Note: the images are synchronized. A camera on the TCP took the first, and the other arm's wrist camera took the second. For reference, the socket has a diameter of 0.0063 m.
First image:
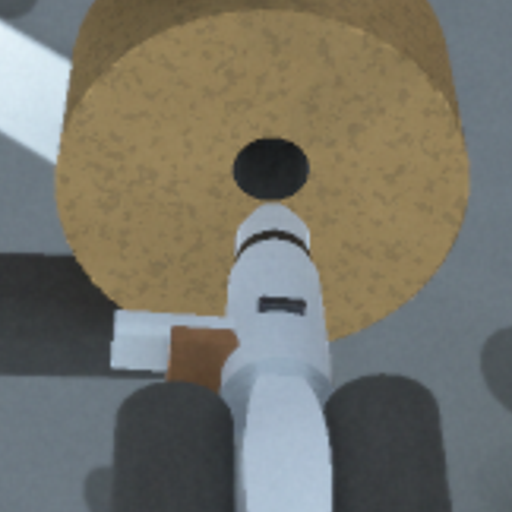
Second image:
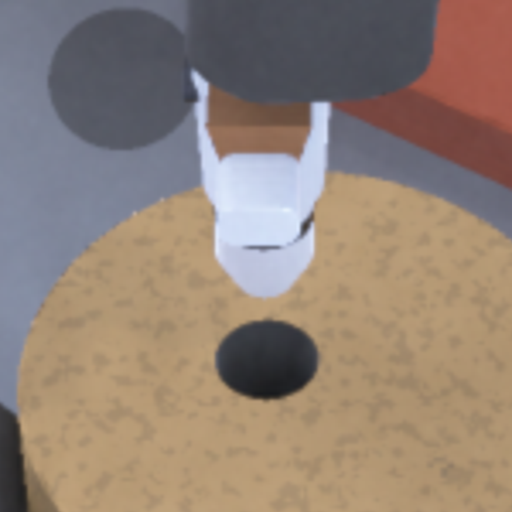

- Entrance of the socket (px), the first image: (271, 169)
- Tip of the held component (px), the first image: (272, 220)
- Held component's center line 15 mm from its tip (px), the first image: (275, 349)
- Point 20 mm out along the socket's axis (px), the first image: (275, 332)
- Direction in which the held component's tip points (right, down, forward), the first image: [-0.03, -0.45, 0.89]
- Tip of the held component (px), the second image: (265, 276)
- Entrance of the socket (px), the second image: (267, 359)
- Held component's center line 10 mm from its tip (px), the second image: (263, 146)
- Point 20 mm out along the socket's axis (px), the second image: (263, 102)
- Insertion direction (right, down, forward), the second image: [0.00, 0.84, 0.54]
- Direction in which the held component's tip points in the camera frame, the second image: [0.00, 0.84, 0.54]
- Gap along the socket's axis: 6.9 mm
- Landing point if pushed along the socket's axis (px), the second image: (266, 359)
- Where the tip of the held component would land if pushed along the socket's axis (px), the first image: (270, 169)
